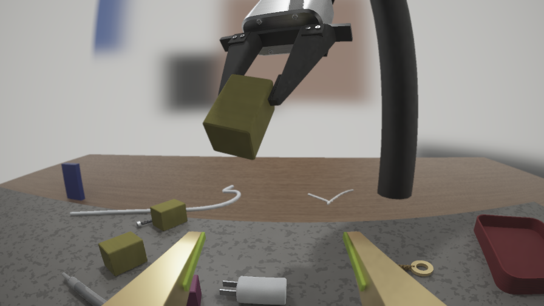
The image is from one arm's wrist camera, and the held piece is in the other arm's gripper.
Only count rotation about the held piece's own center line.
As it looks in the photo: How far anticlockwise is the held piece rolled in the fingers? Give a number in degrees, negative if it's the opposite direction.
-14.6
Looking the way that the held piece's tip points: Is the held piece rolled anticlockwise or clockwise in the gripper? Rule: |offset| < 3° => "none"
Anticlockwise
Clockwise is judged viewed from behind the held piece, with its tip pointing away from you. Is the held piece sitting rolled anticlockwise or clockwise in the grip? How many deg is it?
Anticlockwise, 14.6°
